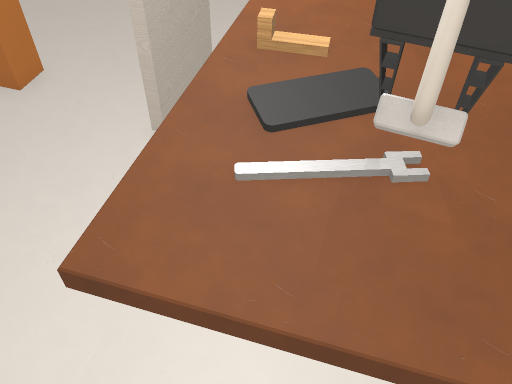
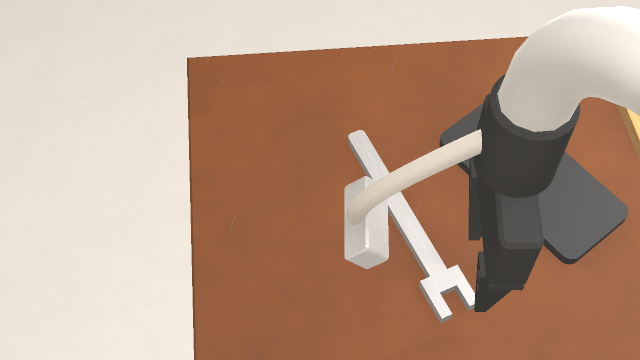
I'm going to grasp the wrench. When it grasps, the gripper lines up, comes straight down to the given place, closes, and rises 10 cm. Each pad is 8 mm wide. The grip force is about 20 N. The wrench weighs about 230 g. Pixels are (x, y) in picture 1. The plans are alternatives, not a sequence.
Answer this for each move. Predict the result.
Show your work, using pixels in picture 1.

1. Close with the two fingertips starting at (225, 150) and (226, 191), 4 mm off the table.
Way in: clear.
Between the pads: nothing. They close 4 mm to the side of it.
Answer: The fingers miss it, and close on air.

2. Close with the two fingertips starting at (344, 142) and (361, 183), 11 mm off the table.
Way in: clear.
Between the pads: nothing. They close 2 mm short of it.
Answer: The fingers miss it, and close on air.
